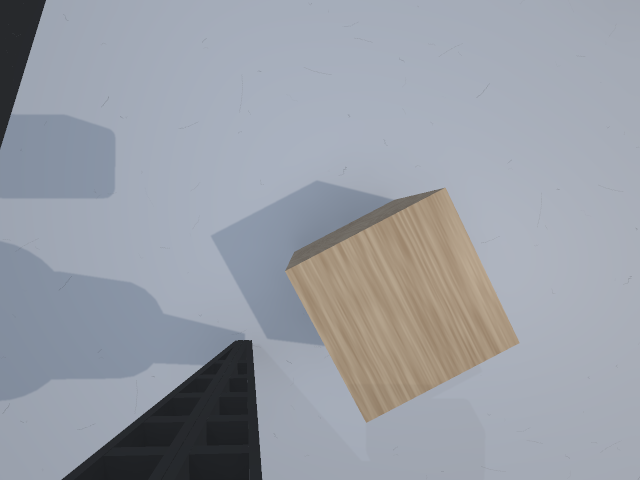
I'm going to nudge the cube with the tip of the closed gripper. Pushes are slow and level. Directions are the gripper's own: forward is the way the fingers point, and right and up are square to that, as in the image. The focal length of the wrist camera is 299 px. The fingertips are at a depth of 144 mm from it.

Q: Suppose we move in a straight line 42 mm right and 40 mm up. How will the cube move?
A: It slides, and turns clockwise by about 25° (seen from above).
